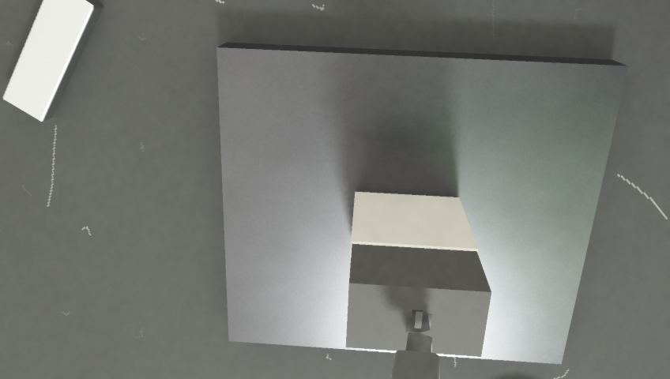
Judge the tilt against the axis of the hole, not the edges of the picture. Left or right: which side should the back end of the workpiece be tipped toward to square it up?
Right
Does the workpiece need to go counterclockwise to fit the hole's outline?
No
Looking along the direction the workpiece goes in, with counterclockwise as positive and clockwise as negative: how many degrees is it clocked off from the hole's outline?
5°
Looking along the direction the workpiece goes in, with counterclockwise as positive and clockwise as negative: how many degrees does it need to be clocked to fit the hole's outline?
-5°
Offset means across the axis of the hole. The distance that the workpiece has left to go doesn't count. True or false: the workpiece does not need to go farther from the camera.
True
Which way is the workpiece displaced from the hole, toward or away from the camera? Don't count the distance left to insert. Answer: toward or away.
away
